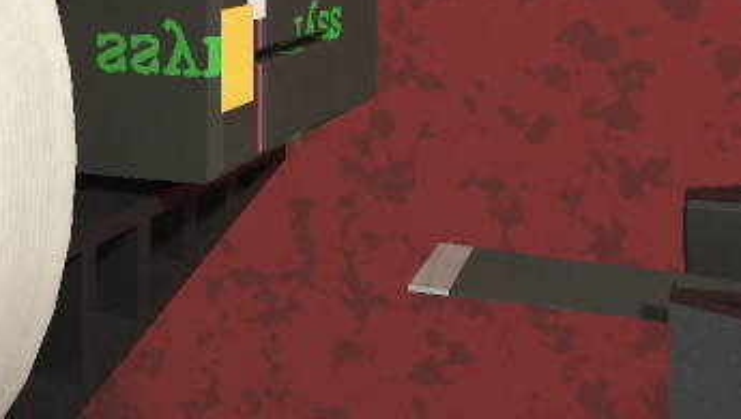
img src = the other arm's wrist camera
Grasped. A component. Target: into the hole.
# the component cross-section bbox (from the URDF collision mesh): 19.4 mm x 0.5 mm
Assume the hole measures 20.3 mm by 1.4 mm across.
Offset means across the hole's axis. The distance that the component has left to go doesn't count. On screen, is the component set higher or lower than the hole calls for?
lower

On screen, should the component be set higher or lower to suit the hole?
higher

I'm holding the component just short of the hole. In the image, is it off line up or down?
down

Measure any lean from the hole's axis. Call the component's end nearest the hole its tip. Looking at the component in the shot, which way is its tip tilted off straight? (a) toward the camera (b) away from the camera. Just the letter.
a

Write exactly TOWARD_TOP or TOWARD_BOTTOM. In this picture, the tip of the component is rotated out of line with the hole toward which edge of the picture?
TOWARD_TOP
